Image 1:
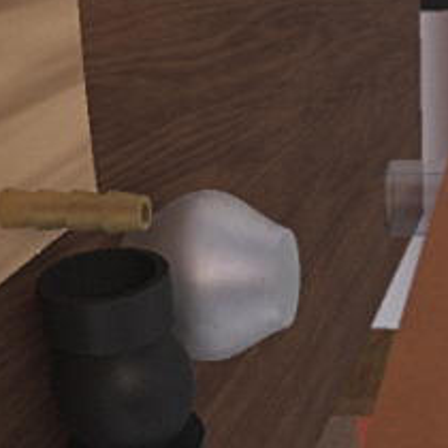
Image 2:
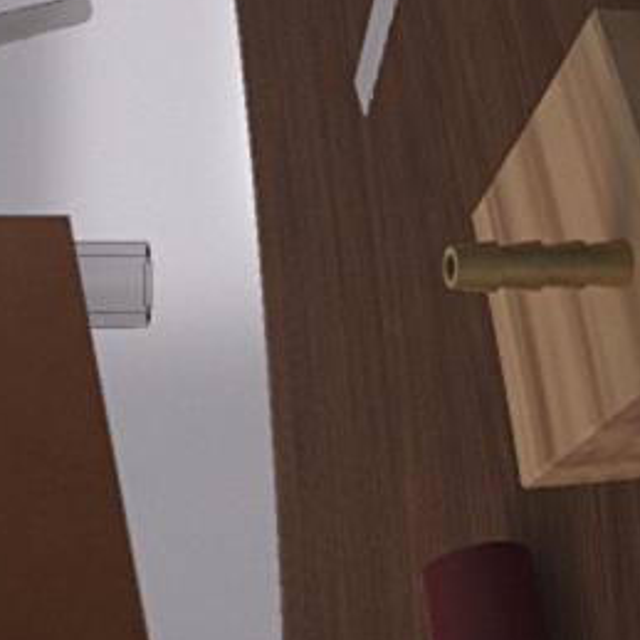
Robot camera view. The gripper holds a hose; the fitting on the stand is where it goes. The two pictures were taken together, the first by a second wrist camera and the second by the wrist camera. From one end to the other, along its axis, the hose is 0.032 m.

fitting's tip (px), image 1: [145, 212]
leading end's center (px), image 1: [389, 198]
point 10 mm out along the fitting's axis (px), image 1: [202, 214]
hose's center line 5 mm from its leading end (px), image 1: [422, 198]
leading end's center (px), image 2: [148, 284]
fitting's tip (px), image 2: [450, 267]
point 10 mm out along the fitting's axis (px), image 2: [379, 268]
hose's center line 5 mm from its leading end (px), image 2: [109, 284]
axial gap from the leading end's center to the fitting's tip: 40 mm
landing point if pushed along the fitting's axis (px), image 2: [443, 281]
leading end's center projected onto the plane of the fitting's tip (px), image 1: [142, 194]

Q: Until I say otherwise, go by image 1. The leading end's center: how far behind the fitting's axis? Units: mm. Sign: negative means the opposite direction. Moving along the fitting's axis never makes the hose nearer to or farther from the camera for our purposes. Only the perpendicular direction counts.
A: -1

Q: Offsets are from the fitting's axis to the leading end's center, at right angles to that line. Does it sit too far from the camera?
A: No.
